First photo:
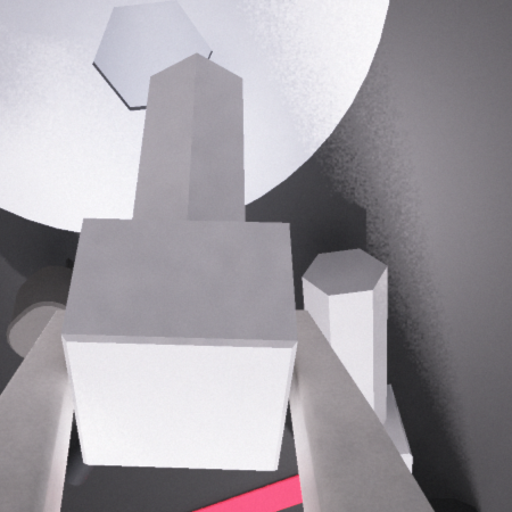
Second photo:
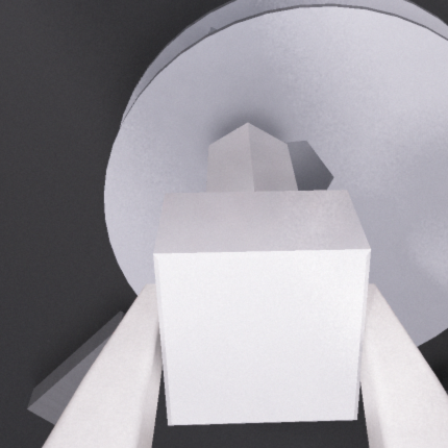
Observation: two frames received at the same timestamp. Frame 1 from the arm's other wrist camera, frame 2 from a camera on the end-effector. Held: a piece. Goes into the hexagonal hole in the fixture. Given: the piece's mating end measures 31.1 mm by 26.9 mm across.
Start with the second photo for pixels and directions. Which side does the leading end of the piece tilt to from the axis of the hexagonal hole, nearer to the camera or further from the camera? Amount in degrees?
Further, 9 deg
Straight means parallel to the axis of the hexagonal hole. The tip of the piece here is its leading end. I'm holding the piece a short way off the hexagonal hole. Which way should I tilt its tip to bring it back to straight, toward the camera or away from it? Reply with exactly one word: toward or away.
toward
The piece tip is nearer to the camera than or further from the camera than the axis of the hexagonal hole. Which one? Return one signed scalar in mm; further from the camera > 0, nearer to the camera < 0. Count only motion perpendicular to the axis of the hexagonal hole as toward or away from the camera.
-10
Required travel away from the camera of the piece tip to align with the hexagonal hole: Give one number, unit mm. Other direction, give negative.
10
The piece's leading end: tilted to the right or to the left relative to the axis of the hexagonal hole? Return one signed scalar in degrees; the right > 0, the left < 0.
-3
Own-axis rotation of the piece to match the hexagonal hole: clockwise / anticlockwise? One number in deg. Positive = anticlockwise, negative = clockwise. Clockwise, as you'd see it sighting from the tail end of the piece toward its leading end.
-24
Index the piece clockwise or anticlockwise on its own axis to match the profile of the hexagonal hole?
Clockwise
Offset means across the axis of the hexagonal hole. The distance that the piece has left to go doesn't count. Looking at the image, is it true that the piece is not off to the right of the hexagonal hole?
Yes
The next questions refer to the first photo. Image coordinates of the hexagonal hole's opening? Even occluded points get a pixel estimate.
(152, 58)
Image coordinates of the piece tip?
(196, 101)
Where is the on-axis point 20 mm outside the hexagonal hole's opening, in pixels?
(150, 84)
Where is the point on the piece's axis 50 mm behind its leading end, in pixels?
(190, 208)
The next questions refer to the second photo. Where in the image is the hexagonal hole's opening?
(284, 181)
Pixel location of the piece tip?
(248, 166)
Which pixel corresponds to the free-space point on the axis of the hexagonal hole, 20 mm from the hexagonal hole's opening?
(286, 210)
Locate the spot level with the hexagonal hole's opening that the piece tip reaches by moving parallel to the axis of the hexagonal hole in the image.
(248, 156)
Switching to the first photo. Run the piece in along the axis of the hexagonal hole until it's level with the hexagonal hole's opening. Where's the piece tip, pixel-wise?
(195, 91)
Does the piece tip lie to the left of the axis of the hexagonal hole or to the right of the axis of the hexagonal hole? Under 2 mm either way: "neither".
Right
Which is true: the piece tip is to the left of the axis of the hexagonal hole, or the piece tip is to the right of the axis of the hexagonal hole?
Right
